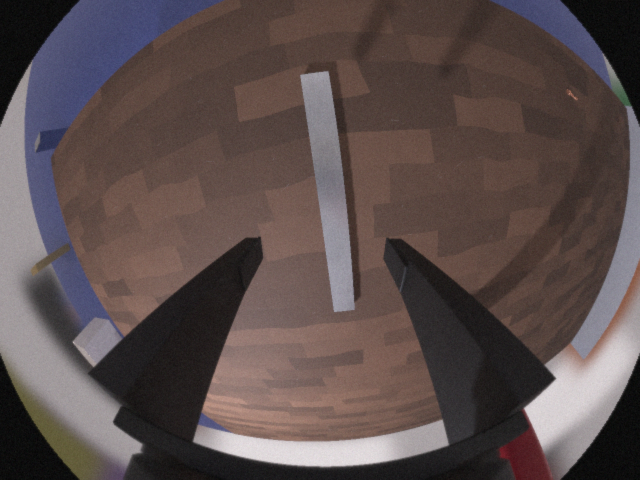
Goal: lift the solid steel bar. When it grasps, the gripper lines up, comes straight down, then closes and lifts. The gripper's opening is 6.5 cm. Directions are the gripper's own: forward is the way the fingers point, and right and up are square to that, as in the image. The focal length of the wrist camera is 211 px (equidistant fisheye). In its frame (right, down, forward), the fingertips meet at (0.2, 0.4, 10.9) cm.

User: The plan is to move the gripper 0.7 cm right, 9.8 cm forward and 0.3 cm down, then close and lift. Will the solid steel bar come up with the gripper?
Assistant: Yes

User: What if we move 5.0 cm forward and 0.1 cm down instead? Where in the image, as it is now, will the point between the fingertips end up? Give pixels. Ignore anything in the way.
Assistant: (323, 220)

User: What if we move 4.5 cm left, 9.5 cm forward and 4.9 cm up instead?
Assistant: (274, 153)

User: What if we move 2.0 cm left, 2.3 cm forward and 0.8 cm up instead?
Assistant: (290, 220)

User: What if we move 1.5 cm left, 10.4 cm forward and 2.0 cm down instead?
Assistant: (308, 221)

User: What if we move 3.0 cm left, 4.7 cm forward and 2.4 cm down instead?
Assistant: (284, 249)

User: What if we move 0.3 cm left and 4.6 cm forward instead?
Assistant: (319, 220)

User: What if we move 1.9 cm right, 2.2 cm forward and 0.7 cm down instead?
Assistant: (352, 243)

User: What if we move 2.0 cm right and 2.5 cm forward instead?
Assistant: (355, 231)
